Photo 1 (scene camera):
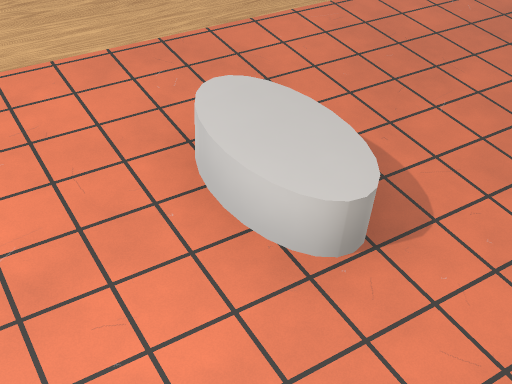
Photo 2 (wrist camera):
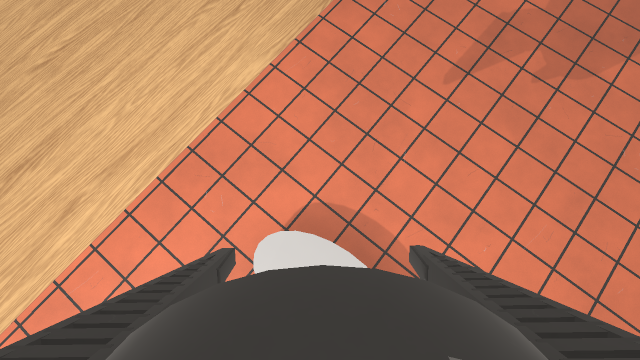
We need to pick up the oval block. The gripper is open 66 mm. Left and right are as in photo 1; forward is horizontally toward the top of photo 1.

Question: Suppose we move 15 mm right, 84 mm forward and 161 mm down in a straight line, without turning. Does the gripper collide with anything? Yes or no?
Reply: No
